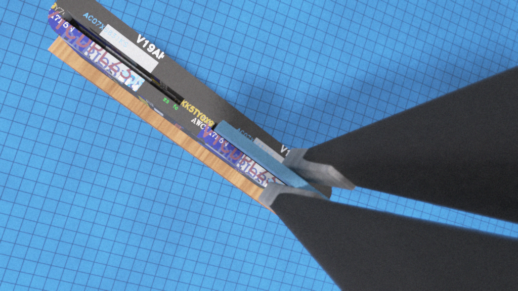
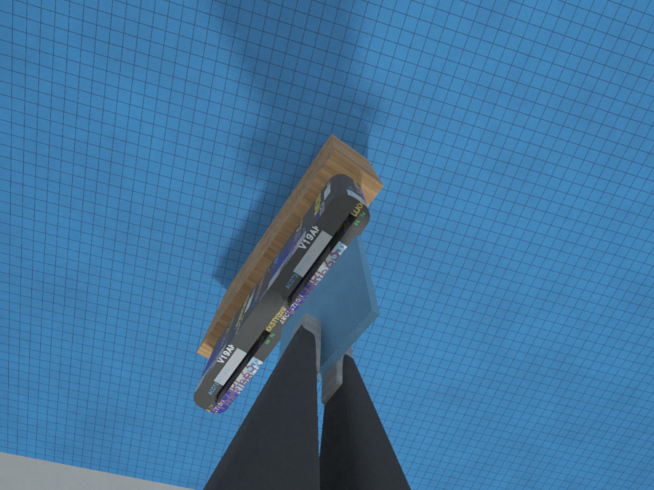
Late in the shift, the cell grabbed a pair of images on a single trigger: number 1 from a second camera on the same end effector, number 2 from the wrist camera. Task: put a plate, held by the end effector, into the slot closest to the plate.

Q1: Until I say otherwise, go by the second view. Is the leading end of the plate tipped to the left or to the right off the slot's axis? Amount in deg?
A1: left, 1°
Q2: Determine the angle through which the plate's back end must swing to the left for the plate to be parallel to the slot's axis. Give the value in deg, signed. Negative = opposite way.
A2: +1
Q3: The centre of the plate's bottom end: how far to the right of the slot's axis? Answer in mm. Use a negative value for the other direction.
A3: +1.3
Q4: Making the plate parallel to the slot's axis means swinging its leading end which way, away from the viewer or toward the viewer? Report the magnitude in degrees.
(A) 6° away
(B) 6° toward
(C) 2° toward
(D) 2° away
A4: A
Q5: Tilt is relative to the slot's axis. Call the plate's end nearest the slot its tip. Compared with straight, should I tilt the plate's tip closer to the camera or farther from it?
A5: Farther from the camera.
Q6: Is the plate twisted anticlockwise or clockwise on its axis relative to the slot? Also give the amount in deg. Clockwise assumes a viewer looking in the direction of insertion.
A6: 0°
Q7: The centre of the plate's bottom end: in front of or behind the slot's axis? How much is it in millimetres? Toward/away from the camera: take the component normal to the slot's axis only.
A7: behind, 1.7 mm
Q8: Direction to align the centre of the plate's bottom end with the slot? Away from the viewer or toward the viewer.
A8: toward
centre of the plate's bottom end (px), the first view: [273, 169]
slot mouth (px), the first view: [264, 163]
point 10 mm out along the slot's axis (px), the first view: [269, 165]
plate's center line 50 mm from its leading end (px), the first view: [300, 184]
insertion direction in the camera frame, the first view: [-0.24, -0.02, 0.97]
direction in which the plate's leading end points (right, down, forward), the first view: [-0.13, -0.03, 0.99]
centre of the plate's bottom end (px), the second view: [319, 286]
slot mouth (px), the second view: [317, 263]
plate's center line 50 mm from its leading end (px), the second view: [321, 361]
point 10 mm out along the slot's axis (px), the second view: [317, 271]
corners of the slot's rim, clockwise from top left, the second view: [350, 212], [356, 217], [288, 309], [282, 305]
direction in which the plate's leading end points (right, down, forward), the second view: [-0.03, -0.46, 0.89]
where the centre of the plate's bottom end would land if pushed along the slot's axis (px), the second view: [320, 266]
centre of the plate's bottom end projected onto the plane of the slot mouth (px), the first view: [260, 166]
